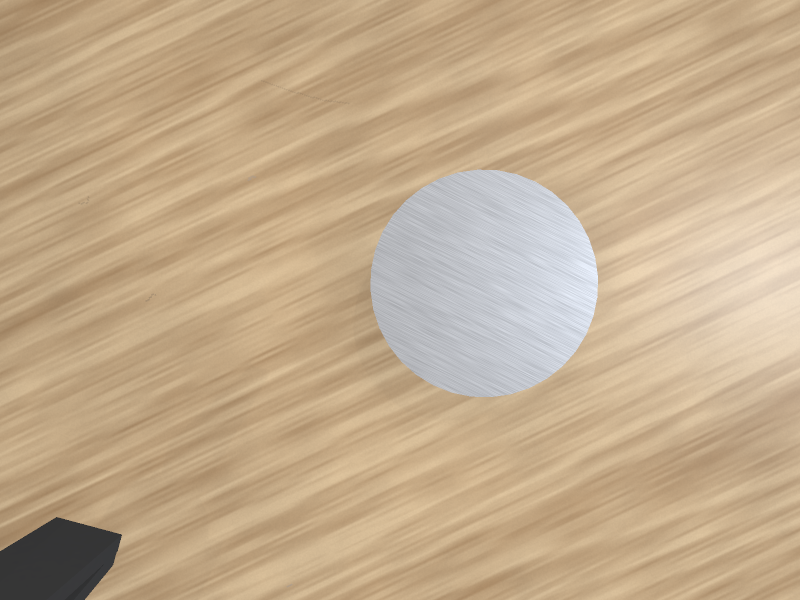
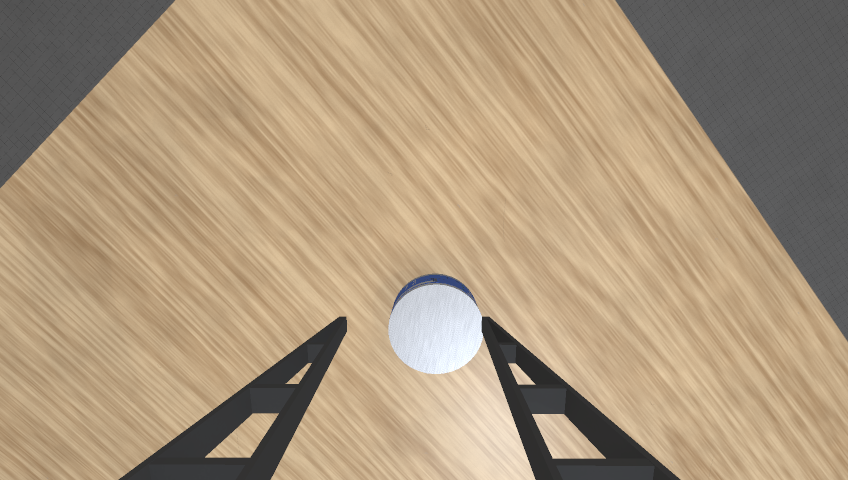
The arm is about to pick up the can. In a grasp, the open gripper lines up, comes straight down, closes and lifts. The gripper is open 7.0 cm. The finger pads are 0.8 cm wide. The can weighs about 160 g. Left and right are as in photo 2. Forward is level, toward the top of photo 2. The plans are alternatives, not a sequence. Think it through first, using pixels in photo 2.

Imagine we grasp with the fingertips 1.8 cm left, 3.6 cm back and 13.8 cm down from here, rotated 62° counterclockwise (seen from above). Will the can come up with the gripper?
Open fingertips: [384, 328] and [417, 266]
Their height above the table: 1.0 cm
Way in: clear.
The fingers overlap it by 2.5 cm from their tips.
They meet a corner or a slope.
That's too steep for friction to hold.
Answer: No

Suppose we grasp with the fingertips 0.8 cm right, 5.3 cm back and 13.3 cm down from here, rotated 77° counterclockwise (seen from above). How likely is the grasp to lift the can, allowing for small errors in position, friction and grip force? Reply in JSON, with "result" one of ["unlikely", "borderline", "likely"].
Open fingertips: [419, 350] and [436, 282]
Their height above the table: 1.4 cm
Way in: a finger hits the can at [414, 363].
Answer: {"result": "unlikely"}
